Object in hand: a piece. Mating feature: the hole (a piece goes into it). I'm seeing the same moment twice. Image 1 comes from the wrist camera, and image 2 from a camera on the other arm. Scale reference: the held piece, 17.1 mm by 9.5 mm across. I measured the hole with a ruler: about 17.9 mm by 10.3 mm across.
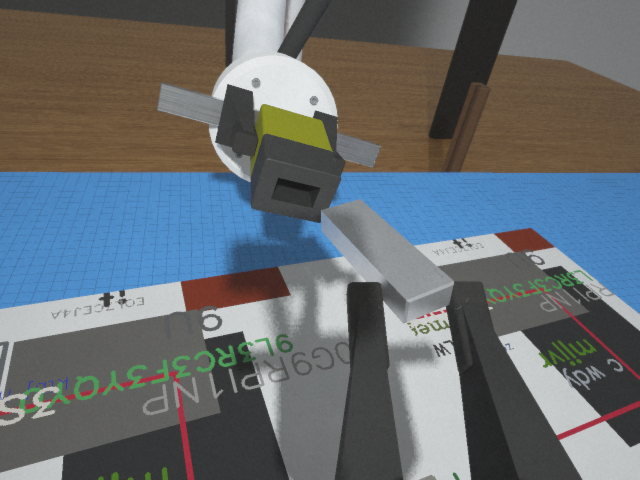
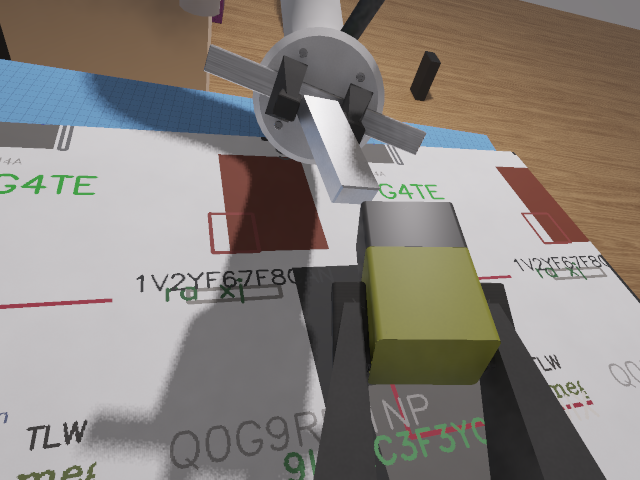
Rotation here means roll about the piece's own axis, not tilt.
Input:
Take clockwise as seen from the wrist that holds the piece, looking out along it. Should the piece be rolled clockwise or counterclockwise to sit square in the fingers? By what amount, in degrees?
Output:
Clockwise, 2.2 deg
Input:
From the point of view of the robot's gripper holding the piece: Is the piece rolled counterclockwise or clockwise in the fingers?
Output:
Counterclockwise
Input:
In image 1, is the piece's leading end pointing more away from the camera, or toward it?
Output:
Away
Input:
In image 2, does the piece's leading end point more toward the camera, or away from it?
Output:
Toward
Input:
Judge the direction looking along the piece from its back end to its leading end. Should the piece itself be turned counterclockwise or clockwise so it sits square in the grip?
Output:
Clockwise
